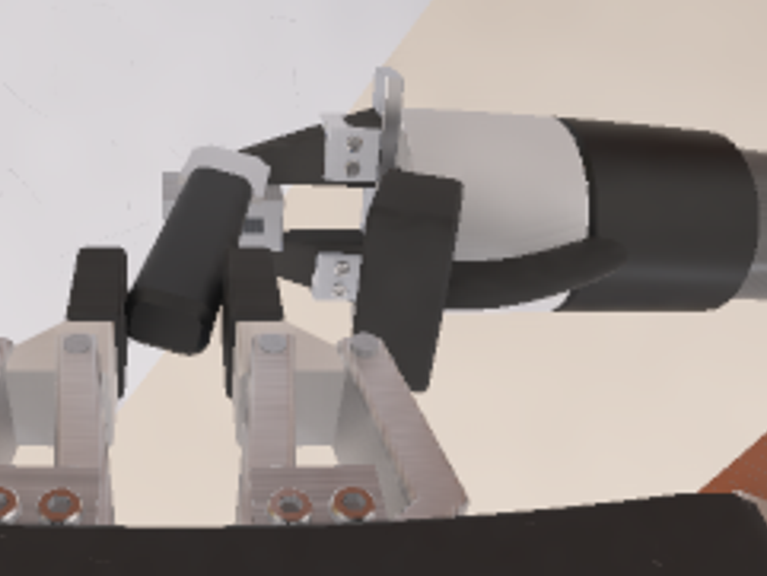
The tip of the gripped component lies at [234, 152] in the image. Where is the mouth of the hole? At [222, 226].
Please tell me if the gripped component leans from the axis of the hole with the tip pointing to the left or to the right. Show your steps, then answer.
Tip at [234, 152]
50 mm back along its center line: [207, 220]
If it were straight, that would be at [248, 222]
The difference has a component of 40.5 px to the left
At about 4.25 px/mm, that's 40.5 / 4.25 = 9.5 mm
Its back end leans asin(9.5 / 50) = 11° that way, so its tip points to the right
So: Right
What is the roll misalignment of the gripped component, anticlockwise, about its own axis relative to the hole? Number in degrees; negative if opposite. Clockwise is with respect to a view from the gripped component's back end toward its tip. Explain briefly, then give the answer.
Across its tip, its midline runs from [210, 146] to [258, 159]
Matched to the hole, that would run from [210, 151] to [258, 154]
So it's rolled about 11° clockwise
So: -11
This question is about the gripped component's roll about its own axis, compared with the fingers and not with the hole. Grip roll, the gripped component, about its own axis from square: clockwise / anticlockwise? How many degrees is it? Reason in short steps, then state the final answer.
Across its tip, its midline runs from [210, 146] to [258, 159]
Square in the fingers, that would run from [210, 151] to [258, 154]
So it's rolled about 11° clockwise
So: Clockwise, 11°
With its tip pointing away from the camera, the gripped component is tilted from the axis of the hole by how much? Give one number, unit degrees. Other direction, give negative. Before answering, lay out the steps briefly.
Tip at [234, 152]
50 mm back along its center line: [207, 220]
If it were straight, that would be at [248, 222]
The difference has a component of 6.7 px nearer to the camera
At about 3.88 px/mm, that's 6.7 / 3.88 = 1.7 mm
Its back end leans asin(1.7 / 50) = 2° that way, so its tip points further from the camera
So: 2
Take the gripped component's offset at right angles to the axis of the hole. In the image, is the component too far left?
No
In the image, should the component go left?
Yes
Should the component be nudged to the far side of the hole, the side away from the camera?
Yes
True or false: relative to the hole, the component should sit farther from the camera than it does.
True
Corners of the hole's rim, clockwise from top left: [180, 217], [264, 217], [263, 234], [180, 234]
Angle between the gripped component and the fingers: 13°
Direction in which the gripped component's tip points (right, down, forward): [0.19, -0.46, 0.87]
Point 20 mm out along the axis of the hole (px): [226, 254]
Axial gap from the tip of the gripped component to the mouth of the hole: 2.5 mm
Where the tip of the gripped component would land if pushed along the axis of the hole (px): [233, 150]
